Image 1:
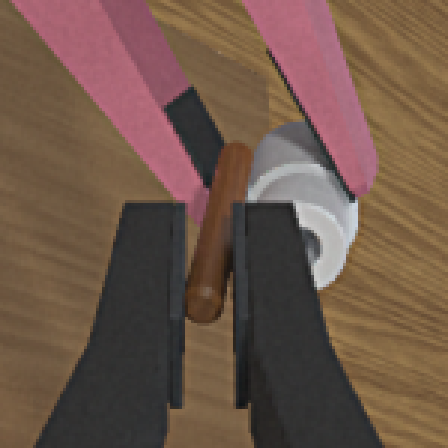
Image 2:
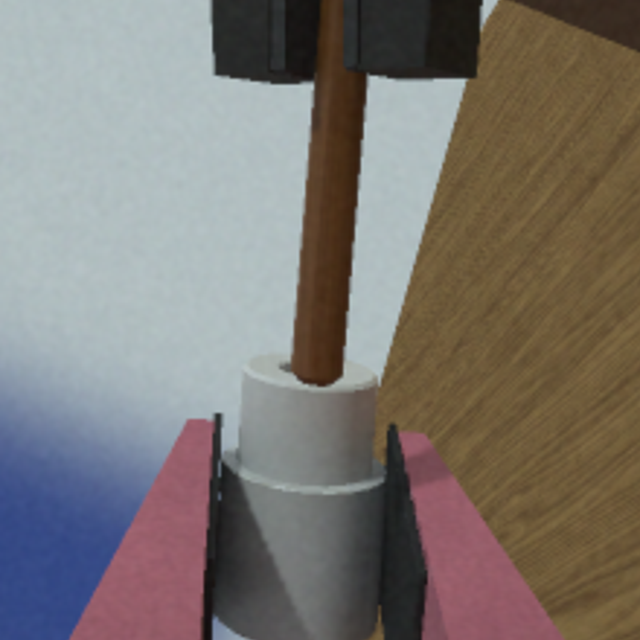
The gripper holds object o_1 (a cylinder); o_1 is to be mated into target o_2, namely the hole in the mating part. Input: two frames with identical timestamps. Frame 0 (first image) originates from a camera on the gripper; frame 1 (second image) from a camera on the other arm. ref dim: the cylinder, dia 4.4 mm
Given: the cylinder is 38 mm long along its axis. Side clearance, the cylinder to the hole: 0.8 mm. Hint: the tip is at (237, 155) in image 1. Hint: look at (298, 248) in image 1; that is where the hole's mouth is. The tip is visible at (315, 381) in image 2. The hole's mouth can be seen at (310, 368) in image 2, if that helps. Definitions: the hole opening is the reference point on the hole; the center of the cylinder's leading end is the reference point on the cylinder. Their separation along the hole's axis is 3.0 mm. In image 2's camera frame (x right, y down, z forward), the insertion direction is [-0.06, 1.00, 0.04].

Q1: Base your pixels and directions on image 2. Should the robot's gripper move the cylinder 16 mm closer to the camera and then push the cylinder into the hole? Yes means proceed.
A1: No. That move goes the wrong way. Shift the cylinder 16 mm farther from the camera. Then guide it straight in.
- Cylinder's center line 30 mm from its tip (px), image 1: (210, 270)
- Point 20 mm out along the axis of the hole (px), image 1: (291, 329)
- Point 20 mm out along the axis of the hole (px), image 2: (324, 162)
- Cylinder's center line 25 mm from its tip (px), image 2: (340, 83)
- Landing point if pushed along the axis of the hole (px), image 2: (313, 416)
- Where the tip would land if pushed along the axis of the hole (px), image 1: (238, 146)
